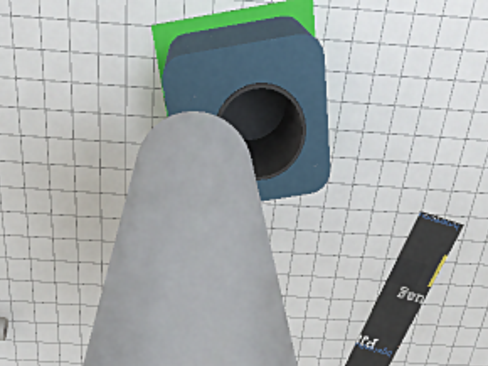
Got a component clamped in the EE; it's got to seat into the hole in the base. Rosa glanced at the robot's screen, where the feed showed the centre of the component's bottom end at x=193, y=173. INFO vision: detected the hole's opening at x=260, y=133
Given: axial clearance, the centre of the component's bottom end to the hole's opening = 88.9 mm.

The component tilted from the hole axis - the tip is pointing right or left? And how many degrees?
0°
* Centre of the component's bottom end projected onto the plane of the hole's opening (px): x=194, y=94
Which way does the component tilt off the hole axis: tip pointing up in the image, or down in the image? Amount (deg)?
0°
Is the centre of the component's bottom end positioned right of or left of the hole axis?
Left
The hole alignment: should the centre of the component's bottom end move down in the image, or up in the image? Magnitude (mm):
Down, 12.6 mm
